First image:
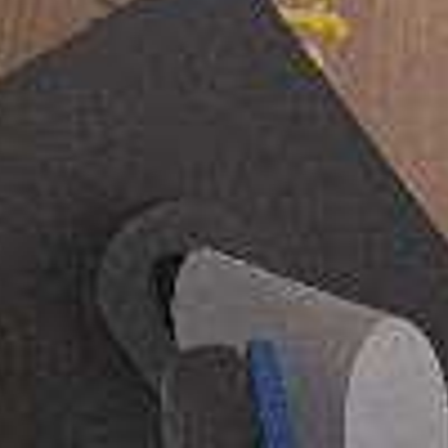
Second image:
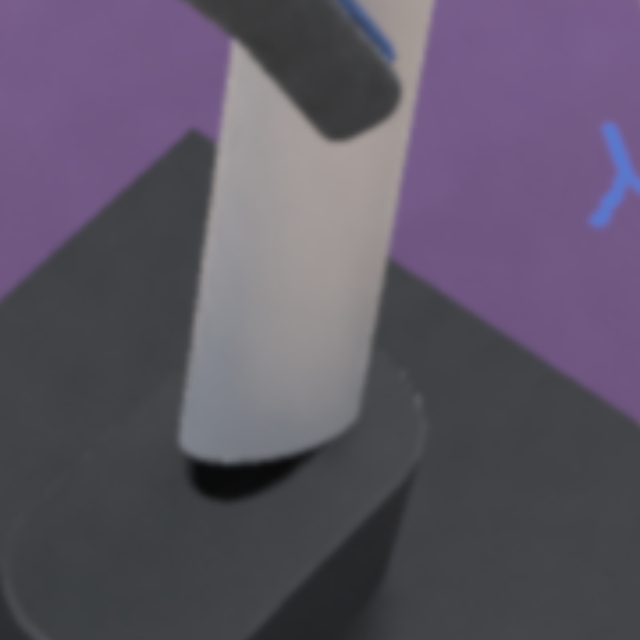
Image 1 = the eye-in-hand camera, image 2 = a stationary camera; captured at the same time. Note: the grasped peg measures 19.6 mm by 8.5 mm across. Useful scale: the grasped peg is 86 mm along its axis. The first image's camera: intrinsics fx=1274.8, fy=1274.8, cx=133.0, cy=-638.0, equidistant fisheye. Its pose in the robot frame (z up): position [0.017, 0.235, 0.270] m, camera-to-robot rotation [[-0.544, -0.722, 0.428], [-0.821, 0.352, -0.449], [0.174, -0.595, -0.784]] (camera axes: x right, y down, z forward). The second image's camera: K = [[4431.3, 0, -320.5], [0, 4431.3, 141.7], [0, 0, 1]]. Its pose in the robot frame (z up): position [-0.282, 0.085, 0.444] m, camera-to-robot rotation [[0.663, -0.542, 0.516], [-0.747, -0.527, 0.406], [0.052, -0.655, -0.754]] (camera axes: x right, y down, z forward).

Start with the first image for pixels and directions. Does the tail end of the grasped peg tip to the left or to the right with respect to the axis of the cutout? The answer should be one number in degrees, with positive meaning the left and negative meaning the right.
3

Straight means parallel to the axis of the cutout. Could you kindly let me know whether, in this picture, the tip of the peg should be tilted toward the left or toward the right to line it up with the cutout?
The tip should be tilted toward the left.

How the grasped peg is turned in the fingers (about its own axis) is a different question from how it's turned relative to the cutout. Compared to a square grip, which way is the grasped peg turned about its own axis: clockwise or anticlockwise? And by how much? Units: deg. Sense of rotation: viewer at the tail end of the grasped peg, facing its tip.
9 degrees anticlockwise

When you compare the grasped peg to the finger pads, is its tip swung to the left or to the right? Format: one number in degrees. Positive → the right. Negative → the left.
0

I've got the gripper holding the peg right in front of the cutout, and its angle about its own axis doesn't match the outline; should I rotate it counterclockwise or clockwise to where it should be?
Rotate it 32° counterclockwise.

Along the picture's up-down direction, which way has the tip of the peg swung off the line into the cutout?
Upward
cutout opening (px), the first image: [205, 314]
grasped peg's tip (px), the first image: [203, 312]
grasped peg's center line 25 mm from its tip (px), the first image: [240, 335]
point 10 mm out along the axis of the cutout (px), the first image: [222, 321]
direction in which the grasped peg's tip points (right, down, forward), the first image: [-0.12, 0.57, 0.81]
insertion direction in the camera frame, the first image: [-0.17, 0.60, 0.78]
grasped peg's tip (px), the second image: [269, 424]
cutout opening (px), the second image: [265, 430]
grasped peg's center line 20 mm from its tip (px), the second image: [289, 295]
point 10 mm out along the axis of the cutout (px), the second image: [280, 370]
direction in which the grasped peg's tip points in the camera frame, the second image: [0.00, 0.69, 0.73]
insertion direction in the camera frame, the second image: [-0.05, 0.65, 0.75]
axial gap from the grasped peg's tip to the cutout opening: 0.5 mm
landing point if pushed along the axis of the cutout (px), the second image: [268, 427]
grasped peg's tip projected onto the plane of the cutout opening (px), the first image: [203, 311]
